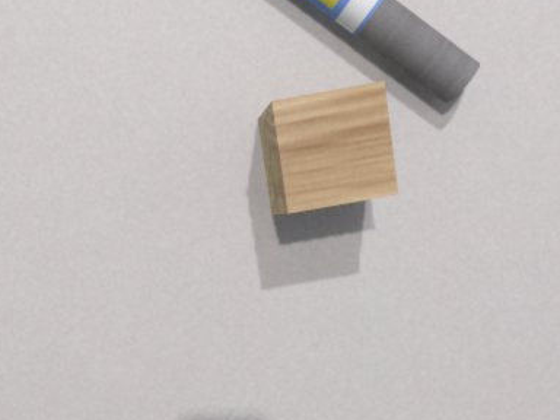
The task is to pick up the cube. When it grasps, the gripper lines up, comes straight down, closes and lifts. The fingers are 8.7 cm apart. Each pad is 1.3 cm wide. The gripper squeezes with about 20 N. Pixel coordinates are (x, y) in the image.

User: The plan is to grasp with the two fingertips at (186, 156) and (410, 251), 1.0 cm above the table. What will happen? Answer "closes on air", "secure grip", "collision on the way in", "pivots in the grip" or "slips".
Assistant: slips
